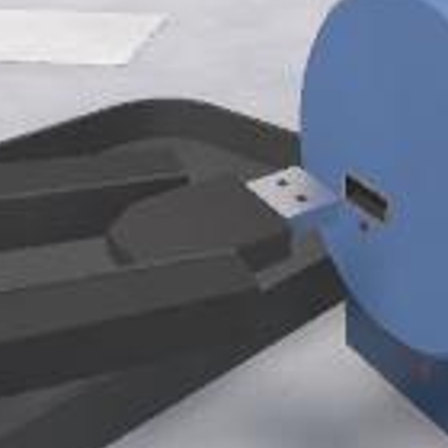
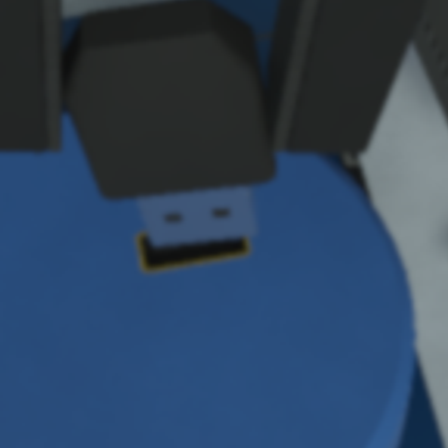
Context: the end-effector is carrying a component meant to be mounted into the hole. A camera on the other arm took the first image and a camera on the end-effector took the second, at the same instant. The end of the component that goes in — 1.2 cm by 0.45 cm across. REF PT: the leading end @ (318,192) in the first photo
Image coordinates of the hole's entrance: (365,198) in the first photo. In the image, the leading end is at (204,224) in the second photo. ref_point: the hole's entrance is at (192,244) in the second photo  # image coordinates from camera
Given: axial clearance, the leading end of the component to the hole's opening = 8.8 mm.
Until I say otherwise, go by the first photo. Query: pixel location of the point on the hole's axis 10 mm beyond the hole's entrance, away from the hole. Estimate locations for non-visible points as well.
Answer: (315,211)
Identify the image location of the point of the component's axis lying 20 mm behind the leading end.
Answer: (217,228)
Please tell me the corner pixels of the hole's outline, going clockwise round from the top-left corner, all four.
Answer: (346,173), (387,199), (385,225), (345,197)
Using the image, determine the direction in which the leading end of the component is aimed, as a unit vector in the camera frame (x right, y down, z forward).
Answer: [0.82, -0.29, 0.49]
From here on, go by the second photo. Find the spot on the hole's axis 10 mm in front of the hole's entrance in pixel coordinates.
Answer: (188,200)
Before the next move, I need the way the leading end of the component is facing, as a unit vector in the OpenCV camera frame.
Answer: [0.22, 0.57, 0.79]
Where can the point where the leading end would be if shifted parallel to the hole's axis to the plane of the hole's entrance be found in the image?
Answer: (207,262)
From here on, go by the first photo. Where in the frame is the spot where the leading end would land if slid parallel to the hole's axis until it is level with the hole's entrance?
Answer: (362,181)
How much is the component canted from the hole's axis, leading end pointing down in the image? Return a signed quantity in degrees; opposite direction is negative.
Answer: -5
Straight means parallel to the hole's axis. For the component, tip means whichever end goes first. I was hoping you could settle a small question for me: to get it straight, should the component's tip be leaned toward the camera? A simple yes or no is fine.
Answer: Yes
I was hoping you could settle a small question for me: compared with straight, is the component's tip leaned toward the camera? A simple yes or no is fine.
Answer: No
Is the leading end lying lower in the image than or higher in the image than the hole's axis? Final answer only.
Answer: higher
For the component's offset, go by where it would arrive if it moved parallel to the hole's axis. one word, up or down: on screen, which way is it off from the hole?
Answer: up
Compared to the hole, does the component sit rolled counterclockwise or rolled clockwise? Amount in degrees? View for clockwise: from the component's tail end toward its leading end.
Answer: 8° clockwise
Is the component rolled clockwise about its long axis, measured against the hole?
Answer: yes
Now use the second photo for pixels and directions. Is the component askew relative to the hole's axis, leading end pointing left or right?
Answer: right
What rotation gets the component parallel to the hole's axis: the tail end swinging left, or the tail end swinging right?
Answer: right
